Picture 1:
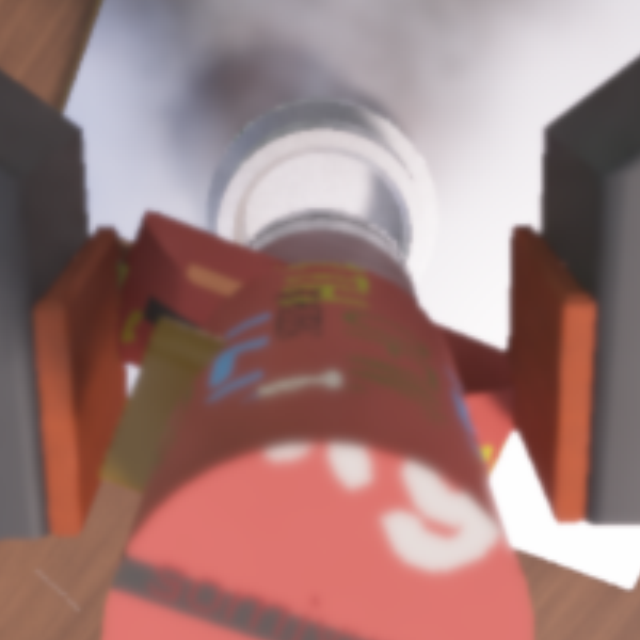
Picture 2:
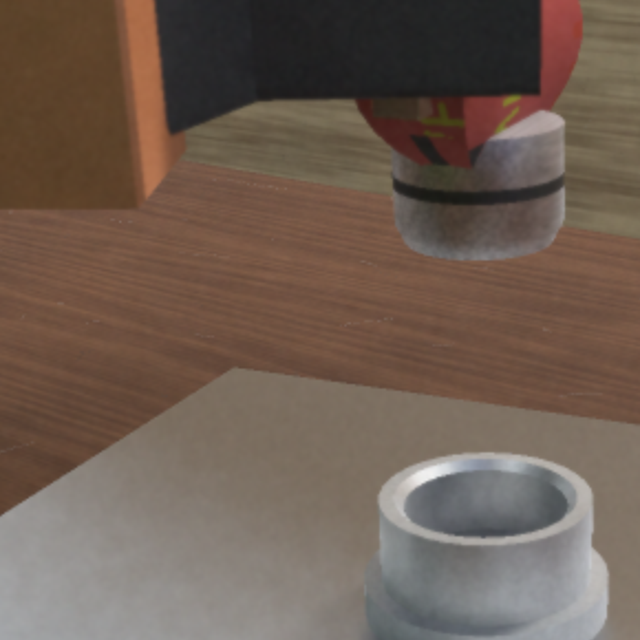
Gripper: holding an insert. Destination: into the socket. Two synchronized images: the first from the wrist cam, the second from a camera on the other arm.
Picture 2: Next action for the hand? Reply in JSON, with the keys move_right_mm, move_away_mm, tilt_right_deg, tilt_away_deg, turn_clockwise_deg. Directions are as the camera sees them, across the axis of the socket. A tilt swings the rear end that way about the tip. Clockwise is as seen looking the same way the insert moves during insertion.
{"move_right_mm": 0.5, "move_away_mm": 0.3, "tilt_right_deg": 1, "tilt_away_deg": 0, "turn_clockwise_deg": 0}
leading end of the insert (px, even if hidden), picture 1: [321, 296]
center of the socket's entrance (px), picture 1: [322, 235]
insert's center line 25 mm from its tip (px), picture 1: [320, 379]
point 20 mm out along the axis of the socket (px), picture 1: [324, 277]
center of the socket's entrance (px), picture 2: [485, 496]
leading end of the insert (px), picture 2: [479, 239]
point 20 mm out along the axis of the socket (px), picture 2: [484, 322]
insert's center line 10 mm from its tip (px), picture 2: [477, 139]
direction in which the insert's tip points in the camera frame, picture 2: [0.01, 0.90, 0.44]
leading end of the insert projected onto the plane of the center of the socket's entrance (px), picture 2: [481, 497]
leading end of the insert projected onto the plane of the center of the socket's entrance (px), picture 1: [319, 231]
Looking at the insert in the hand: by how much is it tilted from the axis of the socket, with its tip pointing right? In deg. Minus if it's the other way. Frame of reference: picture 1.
0
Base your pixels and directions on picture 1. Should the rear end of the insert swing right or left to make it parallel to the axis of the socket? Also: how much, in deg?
0 degrees
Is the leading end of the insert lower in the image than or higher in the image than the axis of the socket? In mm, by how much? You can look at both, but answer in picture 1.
0.5 mm higher
